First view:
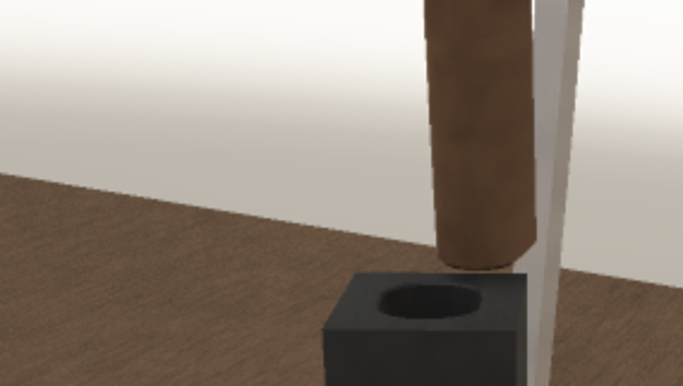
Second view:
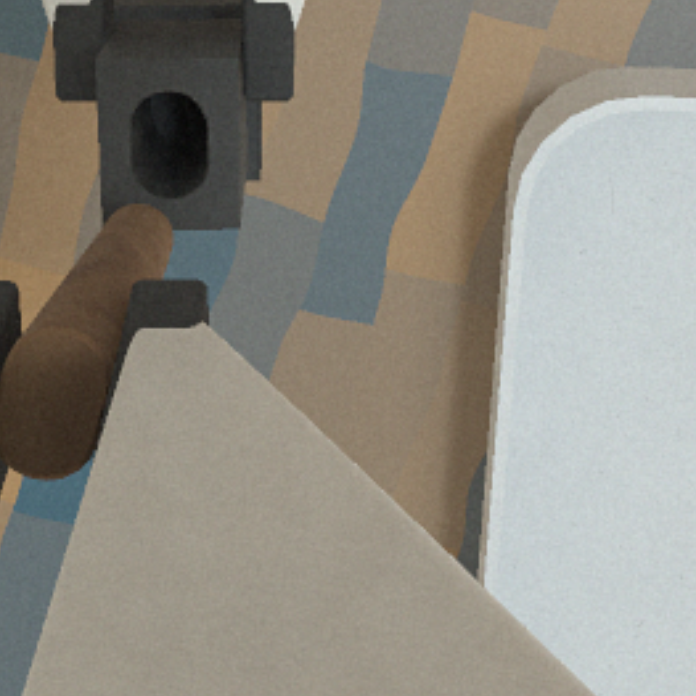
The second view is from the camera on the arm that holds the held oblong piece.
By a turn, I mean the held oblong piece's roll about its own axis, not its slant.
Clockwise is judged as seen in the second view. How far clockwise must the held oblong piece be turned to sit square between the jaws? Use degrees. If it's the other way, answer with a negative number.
-18
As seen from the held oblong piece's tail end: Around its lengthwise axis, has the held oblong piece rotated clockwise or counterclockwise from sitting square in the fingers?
Clockwise
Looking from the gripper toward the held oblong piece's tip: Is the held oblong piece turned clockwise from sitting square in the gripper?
Yes
